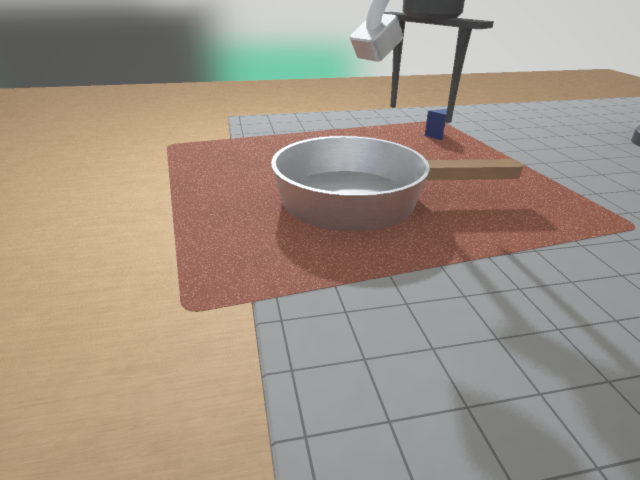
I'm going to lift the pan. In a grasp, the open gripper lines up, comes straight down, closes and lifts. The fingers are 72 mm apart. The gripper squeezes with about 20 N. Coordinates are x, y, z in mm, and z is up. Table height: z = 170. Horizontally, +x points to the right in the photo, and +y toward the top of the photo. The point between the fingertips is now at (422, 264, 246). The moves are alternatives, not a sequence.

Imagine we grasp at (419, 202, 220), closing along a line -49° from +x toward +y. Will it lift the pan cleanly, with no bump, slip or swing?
No.

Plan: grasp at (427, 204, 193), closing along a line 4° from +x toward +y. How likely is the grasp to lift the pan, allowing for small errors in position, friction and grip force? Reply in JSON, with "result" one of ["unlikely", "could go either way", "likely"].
{"result": "unlikely"}

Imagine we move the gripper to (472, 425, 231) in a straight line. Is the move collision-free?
Yes
